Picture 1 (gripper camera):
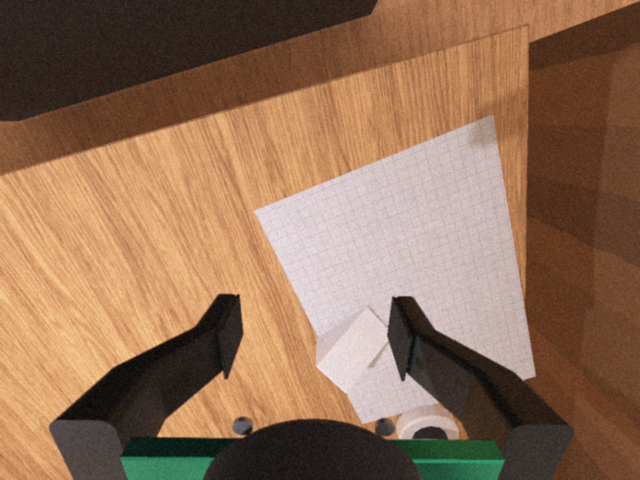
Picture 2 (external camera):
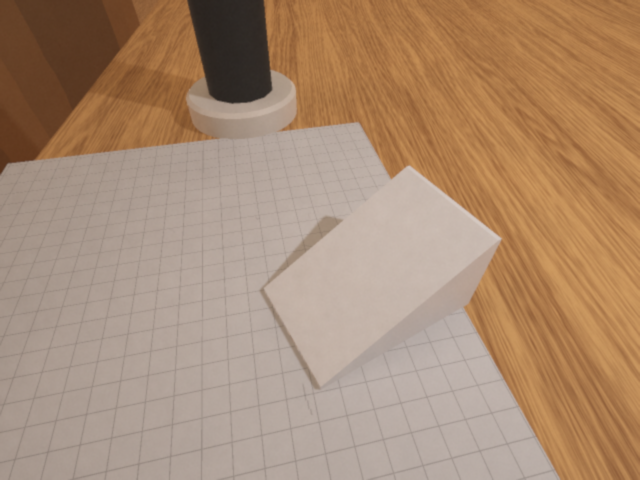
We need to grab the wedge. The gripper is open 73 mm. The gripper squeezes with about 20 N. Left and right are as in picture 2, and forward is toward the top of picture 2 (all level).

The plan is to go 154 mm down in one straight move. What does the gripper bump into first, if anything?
Nothing
